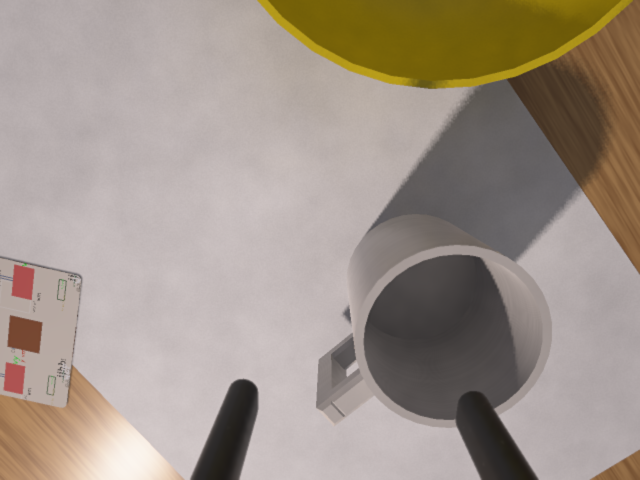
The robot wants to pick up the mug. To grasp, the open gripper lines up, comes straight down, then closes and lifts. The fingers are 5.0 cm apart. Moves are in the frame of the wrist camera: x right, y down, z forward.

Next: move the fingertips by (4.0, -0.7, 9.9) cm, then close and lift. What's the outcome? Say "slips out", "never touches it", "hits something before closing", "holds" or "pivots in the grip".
hits something before closing

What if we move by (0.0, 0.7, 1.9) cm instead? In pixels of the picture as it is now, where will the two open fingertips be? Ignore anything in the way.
(268, 398) and (435, 407)

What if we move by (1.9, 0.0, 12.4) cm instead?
(327, 313) and (418, 318)

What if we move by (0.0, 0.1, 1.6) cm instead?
(267, 381) and (438, 390)

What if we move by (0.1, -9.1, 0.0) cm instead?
(261, 42) and (457, 50)

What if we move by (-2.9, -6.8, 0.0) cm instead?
(146, 133) and (341, 141)

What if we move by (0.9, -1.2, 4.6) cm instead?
(302, 318) and (440, 325)

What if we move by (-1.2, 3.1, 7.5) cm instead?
(255, 404) and (371, 410)
